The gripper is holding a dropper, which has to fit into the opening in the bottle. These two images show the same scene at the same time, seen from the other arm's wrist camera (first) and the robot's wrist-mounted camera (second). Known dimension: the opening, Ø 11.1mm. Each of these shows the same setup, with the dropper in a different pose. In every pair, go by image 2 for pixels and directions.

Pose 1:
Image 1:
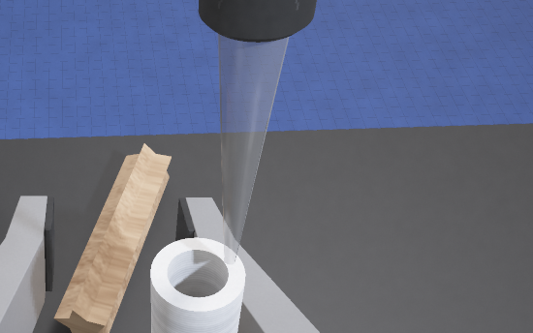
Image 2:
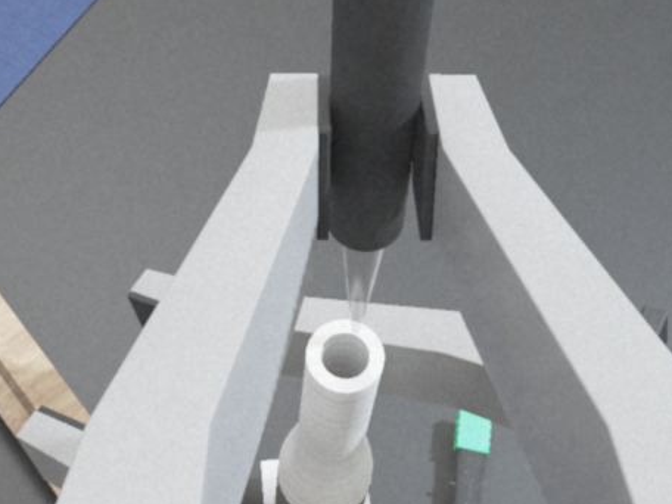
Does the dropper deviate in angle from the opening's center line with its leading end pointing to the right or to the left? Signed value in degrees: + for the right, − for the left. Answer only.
3
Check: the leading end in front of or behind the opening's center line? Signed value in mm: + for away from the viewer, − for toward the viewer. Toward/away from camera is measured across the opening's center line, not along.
5.6
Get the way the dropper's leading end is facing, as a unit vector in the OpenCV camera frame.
[-0.02, 0.57, 0.82]
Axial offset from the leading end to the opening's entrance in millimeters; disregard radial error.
2.3 mm

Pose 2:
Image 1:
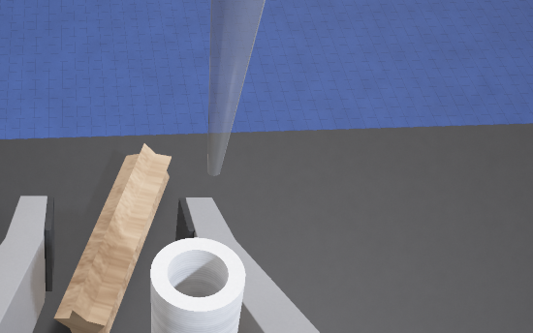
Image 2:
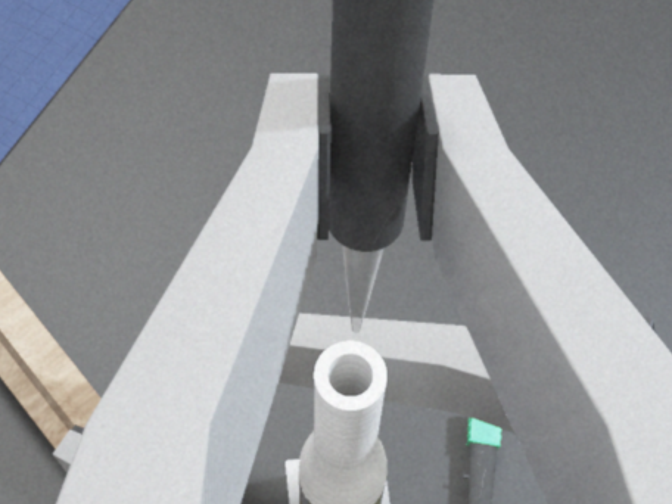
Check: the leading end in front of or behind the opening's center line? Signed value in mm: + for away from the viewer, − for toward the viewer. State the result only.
1.5
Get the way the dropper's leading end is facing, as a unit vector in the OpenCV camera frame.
[-0.02, 0.57, 0.82]
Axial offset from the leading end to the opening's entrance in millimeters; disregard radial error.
24.9 mm

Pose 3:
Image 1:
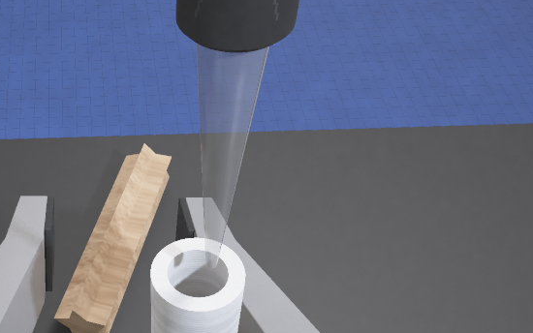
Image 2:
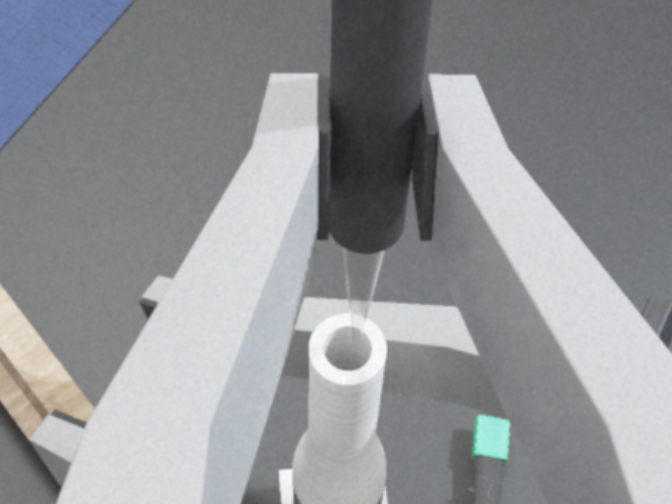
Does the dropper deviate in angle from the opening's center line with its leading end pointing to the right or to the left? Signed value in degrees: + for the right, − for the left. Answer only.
0
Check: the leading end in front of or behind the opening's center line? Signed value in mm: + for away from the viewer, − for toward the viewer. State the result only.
1.5
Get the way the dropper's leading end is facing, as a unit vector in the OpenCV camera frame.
[-0.01, 0.58, 0.81]
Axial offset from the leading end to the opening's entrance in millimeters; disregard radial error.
3.7 mm
